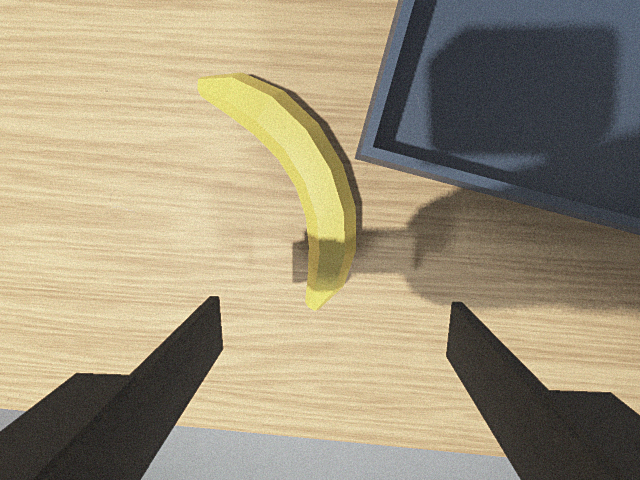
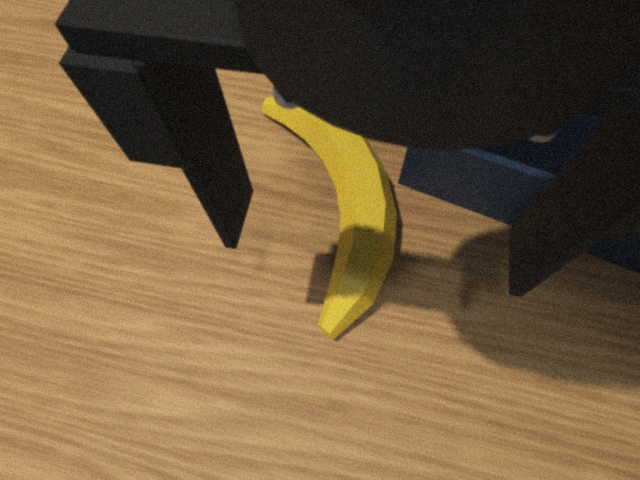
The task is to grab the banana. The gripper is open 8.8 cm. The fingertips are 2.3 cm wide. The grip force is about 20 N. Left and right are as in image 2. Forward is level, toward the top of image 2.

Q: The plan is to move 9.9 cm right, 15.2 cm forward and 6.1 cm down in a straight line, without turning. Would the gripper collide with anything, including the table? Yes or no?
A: Yes
